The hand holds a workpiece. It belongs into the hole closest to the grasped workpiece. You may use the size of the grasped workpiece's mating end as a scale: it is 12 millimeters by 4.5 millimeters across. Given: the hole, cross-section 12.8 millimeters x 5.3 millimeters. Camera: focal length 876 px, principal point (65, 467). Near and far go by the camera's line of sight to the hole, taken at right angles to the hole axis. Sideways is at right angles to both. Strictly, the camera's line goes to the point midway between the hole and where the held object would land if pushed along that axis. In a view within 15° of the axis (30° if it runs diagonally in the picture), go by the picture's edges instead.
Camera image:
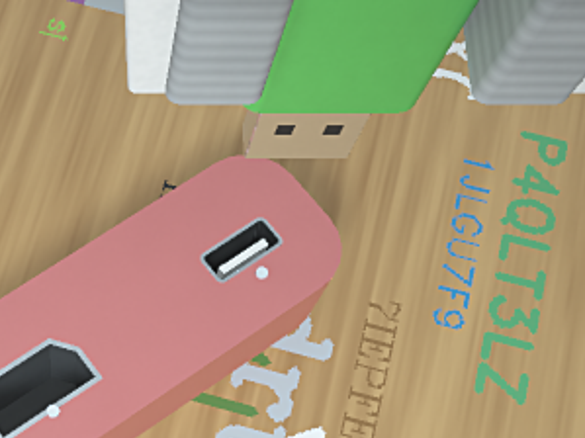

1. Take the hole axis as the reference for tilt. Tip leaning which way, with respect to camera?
Away from the camera.
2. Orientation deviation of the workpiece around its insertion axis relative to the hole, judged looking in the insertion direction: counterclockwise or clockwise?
clockwise
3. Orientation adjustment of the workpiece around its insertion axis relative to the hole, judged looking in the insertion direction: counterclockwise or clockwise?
counterclockwise
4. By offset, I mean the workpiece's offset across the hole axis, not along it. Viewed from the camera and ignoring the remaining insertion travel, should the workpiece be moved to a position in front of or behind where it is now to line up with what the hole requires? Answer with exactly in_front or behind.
behind
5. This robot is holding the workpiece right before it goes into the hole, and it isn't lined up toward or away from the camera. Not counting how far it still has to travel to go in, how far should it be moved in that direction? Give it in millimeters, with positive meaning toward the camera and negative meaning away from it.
-11.8 mm
